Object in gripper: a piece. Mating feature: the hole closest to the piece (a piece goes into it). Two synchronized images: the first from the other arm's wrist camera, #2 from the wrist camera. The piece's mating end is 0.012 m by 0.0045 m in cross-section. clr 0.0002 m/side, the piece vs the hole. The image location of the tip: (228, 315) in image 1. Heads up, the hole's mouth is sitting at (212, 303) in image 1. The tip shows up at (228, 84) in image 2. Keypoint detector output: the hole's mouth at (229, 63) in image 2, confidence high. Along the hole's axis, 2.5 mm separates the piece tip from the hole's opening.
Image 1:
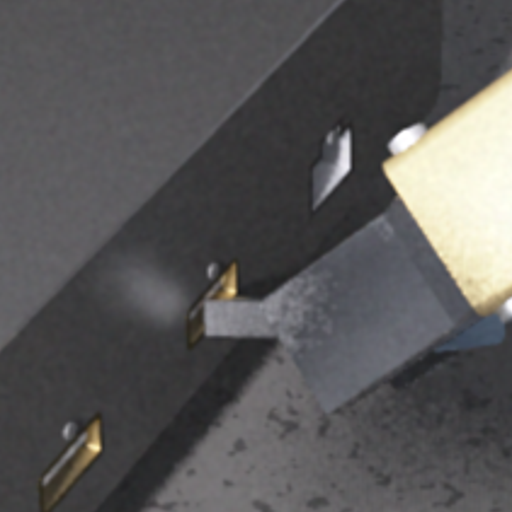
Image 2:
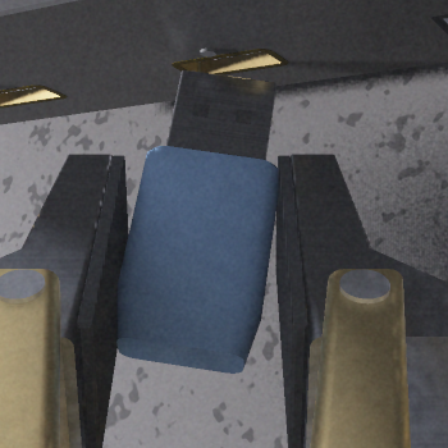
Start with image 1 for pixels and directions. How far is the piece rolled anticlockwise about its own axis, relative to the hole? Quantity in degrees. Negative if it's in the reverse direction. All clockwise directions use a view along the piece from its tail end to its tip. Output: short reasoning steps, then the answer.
Across its tip, its midline runs from (228, 298) to (229, 333)
Matched to the hole, that would run from (223, 300) to (233, 330)
So it's rolled about 30° clockwise
Final answer: -30
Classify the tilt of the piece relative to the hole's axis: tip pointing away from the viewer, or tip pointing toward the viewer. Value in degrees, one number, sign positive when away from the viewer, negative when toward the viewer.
10
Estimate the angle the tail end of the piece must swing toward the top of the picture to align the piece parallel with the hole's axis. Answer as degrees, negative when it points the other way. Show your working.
Tip at (228, 315)
10 mm back along its center line: (296, 316)
If it were straight, that would be at (298, 336)
The difference has a component of 18.8 px toward the top of the picture
At about 7.93 px/mm, that's 18.8 / 7.93 = 2.4 mm
Its tail end leans asin(2.4 / 10) = 14° that way, so its tip points toward the bottom of the picture
Final answer: -14
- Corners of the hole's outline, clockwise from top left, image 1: (234, 262), (235, 293), (190, 345), (189, 314)
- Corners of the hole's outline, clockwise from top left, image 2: (177, 64), (263, 50), (282, 62), (198, 75)
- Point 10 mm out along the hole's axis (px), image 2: (227, 140)
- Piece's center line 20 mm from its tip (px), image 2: (203, 227)
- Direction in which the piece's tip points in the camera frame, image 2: [0.15, -0.82, 0.55]
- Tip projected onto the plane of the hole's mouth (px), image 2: (229, 66)
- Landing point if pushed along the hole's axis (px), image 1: (211, 310)
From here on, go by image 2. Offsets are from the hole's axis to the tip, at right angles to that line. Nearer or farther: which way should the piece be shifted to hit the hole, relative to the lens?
Nearer
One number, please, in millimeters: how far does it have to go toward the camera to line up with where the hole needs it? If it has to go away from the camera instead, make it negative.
+0.9 mm
